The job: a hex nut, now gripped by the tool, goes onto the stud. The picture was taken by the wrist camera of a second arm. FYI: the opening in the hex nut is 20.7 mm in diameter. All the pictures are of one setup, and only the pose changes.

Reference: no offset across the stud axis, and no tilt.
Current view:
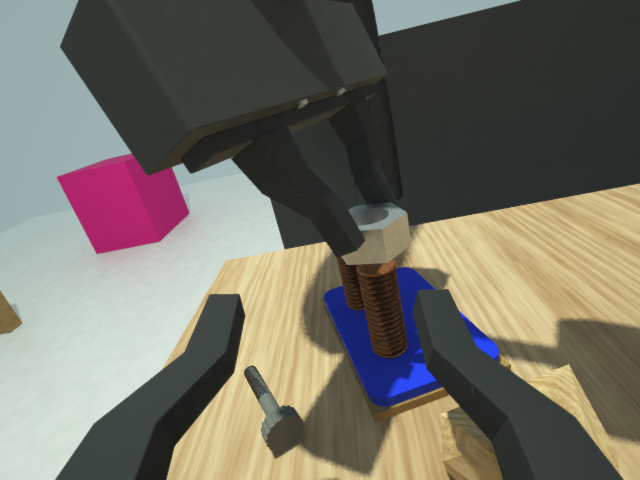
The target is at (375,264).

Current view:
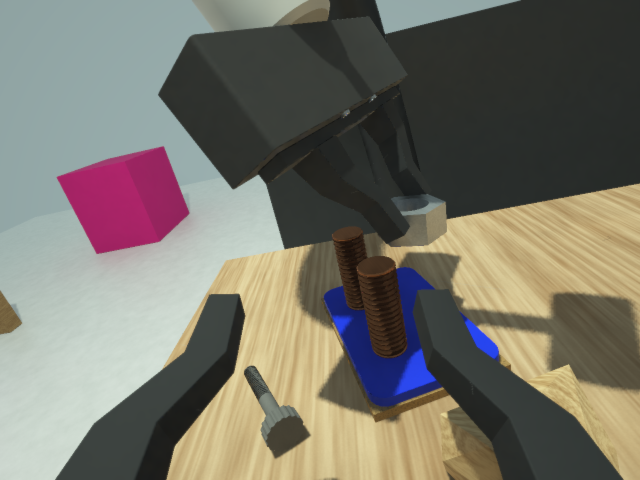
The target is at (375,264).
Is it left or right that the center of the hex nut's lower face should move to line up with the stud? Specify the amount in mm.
Left, 20.4 mm

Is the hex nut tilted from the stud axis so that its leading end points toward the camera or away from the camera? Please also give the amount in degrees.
Toward, 1.9°
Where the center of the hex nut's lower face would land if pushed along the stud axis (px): (411,238)
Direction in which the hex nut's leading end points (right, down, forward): [0.18, 0.91, 0.37]

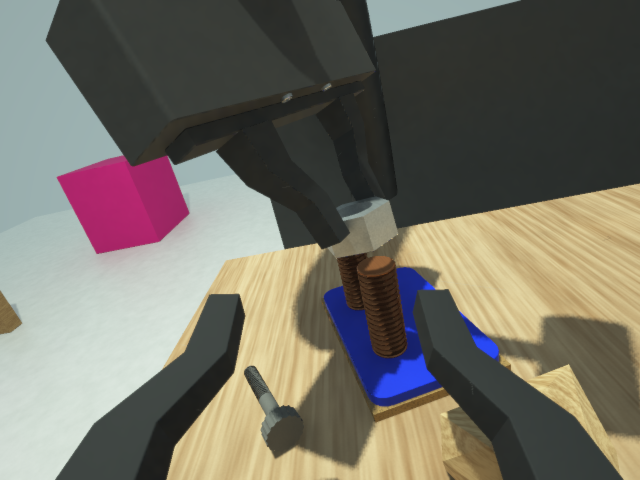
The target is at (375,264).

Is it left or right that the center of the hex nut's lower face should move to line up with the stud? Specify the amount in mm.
Right, 4.7 mm

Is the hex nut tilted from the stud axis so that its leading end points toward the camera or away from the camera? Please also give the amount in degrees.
Toward, 6.0°
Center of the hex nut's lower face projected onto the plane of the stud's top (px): (365,263)
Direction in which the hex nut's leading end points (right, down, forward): [0.32, 0.91, 0.28]

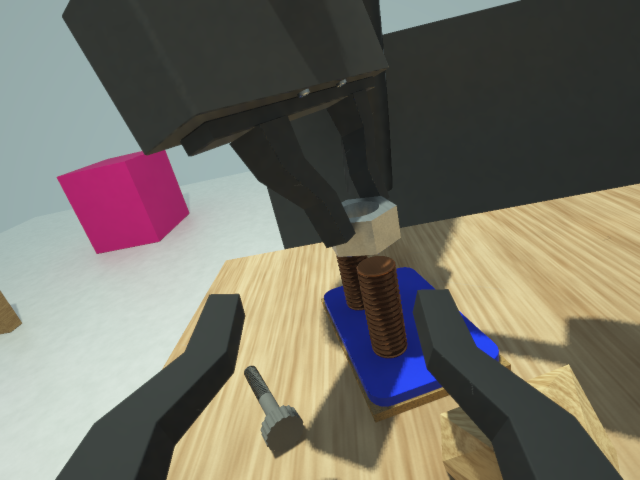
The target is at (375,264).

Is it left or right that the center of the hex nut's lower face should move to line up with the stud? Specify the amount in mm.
Right, 3.8 mm

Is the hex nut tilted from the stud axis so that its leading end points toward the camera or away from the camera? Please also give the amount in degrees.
0.0°
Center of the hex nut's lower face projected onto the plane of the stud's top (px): (367,261)
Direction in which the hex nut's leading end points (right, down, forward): [0.21, 0.89, 0.39]

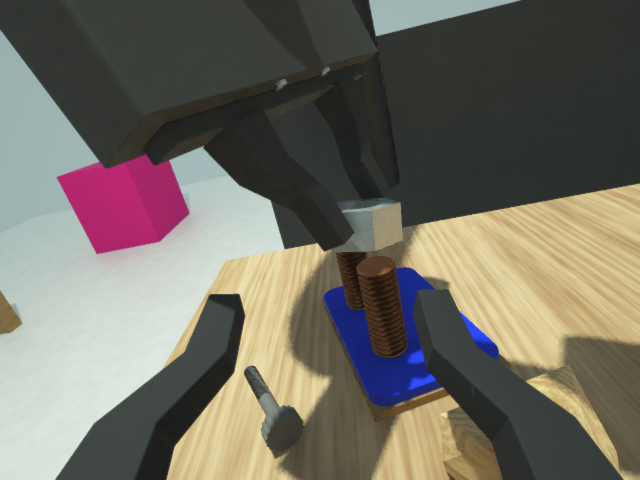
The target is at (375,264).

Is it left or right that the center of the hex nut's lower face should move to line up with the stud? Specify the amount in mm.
Right, 4.6 mm

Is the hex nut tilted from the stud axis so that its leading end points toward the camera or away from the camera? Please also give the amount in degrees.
Toward, 9.7°
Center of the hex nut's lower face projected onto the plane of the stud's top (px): (367,276)
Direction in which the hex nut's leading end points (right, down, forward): [0.12, 0.96, 0.25]

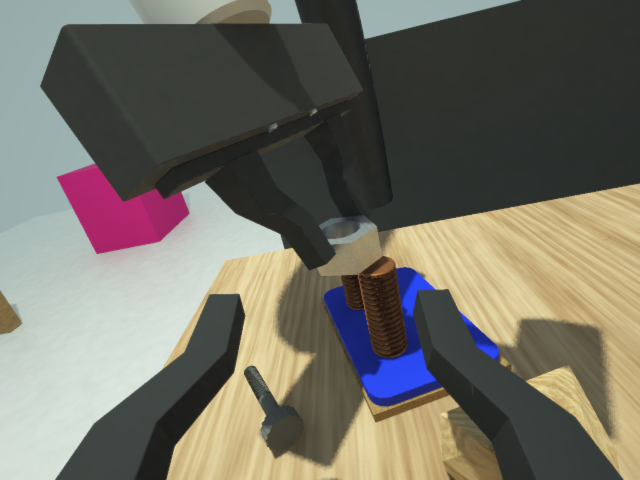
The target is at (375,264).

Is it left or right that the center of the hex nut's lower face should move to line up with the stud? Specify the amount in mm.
Right, 13.9 mm

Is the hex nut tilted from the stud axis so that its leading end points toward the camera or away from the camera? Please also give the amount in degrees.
Away, 0.3°
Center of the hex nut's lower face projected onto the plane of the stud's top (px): (347,264)
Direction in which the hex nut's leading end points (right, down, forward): [0.22, 0.89, 0.40]
